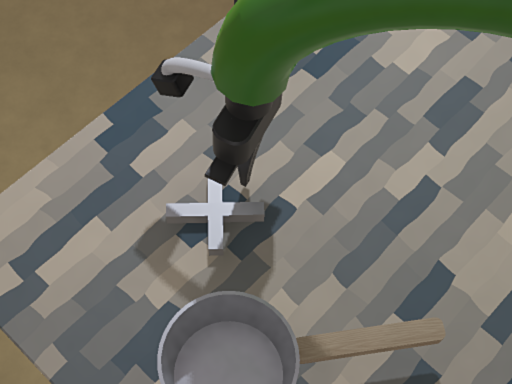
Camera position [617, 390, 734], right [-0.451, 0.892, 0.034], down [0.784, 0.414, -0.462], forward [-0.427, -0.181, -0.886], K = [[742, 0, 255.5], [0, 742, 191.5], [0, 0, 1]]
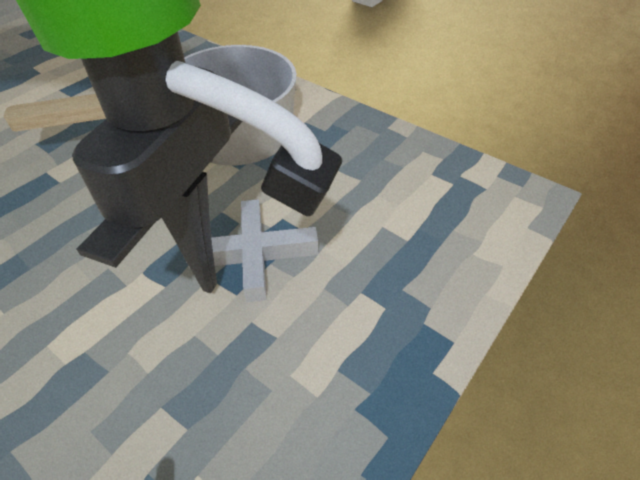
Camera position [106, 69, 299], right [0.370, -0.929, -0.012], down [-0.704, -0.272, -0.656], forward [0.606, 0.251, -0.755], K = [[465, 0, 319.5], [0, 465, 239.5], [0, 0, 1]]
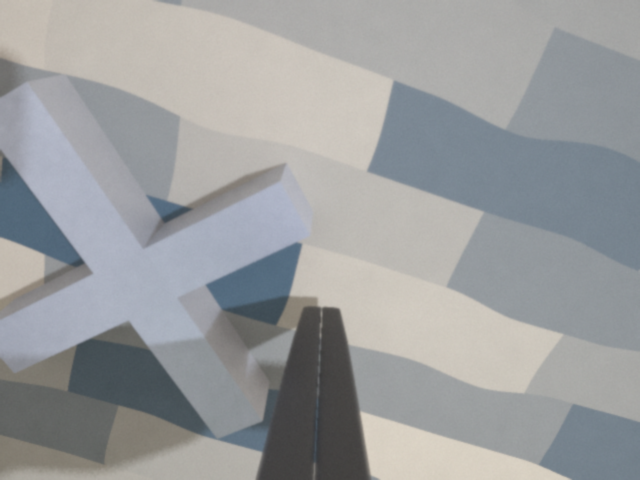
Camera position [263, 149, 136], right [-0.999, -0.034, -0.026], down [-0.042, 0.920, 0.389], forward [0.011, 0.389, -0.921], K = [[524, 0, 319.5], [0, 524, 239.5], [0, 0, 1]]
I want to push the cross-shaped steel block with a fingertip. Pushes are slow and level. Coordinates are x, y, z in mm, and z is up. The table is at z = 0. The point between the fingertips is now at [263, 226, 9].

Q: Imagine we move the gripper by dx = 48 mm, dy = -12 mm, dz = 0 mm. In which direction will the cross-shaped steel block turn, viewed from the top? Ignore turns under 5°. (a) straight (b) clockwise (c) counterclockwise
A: a

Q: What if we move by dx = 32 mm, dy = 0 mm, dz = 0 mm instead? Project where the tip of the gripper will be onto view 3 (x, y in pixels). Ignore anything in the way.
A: [208, 310]

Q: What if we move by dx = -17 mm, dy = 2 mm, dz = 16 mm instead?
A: [387, 355]
